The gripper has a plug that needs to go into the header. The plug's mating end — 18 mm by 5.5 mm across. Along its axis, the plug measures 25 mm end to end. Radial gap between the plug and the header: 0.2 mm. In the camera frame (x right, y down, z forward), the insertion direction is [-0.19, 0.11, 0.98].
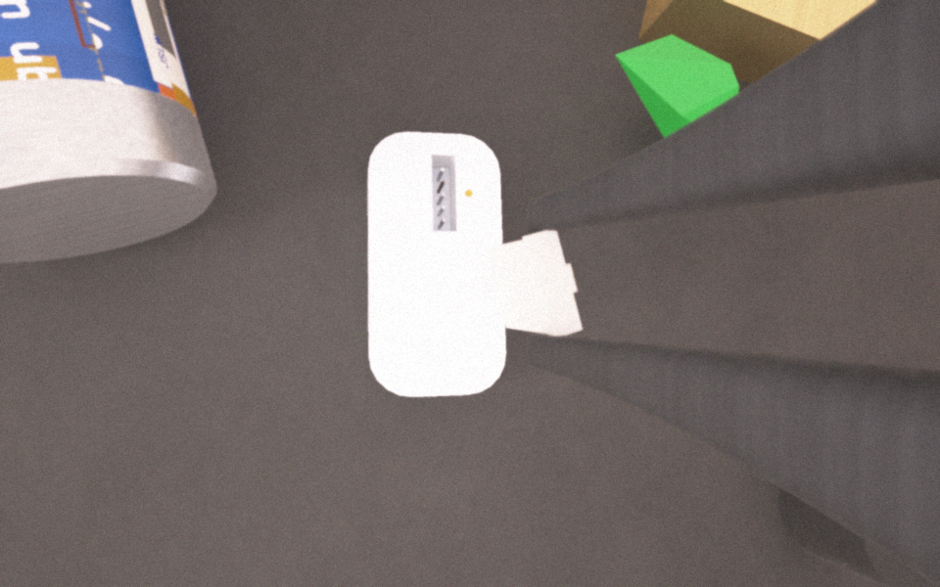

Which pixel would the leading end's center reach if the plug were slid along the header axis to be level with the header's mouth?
(501, 287)
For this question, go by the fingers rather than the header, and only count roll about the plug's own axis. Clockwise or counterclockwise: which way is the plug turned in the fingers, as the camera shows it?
counterclockwise
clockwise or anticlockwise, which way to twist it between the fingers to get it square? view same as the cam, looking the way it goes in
clockwise
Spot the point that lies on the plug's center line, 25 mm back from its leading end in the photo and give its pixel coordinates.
(553, 283)
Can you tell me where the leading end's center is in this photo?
(506, 285)
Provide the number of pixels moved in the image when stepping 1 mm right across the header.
4.3
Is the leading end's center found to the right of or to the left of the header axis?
Right
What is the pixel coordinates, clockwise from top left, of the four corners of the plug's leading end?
(484, 249), (507, 243), (527, 320), (505, 327)
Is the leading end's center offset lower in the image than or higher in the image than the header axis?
Lower
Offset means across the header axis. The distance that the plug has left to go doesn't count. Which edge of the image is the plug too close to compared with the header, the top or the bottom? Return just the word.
bottom
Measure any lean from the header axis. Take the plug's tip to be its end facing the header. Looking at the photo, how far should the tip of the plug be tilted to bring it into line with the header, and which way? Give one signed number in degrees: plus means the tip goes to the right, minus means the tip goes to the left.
6°
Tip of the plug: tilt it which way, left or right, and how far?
6° to the right
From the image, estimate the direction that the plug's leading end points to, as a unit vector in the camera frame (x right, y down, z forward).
[-0.29, 0.00, 0.96]
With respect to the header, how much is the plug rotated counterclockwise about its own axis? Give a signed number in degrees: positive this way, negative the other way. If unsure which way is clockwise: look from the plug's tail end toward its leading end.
16
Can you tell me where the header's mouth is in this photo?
(444, 192)
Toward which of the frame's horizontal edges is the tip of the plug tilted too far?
Toward the top edge
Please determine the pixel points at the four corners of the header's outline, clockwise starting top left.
(430, 154), (455, 155), (457, 232), (432, 231)
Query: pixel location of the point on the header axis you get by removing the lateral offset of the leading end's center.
(447, 187)
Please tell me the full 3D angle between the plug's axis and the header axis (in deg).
9°
